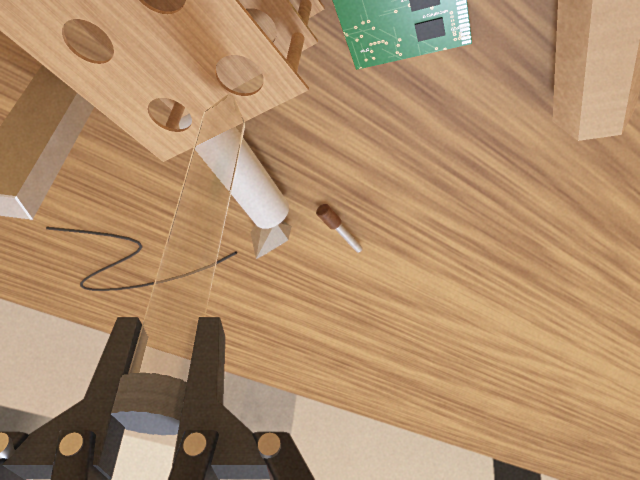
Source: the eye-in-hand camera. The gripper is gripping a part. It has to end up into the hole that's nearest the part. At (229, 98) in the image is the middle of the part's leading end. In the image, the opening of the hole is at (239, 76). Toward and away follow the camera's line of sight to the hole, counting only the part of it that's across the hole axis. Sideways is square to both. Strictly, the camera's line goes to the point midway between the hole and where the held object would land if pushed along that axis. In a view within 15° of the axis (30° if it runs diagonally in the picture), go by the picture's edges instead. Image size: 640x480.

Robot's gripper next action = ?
Swing the part's rear end 3 degrees left and 3 degrees to the far side, pivoting on its tip. Move the part 8 mm to the near side. Then push it straight in.
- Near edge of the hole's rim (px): (245, 57)
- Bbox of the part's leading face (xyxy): [224, 94, 234, 102]
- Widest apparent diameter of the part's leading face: 10 px
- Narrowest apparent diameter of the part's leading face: 8 px
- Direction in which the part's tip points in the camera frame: [0.05, -0.81, 0.59]
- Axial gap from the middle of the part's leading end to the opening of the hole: 3 mm
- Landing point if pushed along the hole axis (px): (231, 92)
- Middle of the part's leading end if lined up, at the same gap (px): (237, 82)
